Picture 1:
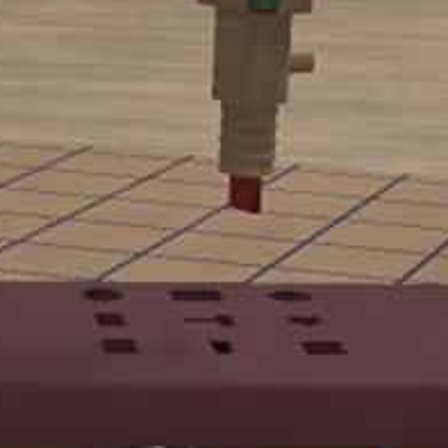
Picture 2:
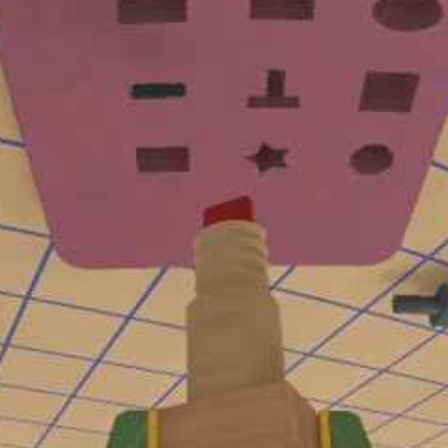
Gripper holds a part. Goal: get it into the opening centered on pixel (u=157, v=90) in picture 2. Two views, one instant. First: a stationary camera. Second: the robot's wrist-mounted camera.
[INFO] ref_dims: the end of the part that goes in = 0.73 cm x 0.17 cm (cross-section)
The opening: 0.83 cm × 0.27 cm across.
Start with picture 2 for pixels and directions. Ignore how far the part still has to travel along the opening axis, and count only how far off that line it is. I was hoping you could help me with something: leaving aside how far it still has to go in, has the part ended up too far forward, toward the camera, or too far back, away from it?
back

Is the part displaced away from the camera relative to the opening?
Yes

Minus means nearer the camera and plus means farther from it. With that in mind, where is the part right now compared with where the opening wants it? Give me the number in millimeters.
+3.9 mm

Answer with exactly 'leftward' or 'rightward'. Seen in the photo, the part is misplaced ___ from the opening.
rightward

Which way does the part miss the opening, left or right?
right

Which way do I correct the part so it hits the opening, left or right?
left

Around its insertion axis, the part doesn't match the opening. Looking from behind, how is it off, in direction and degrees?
Counter-clockwise by 26.6°
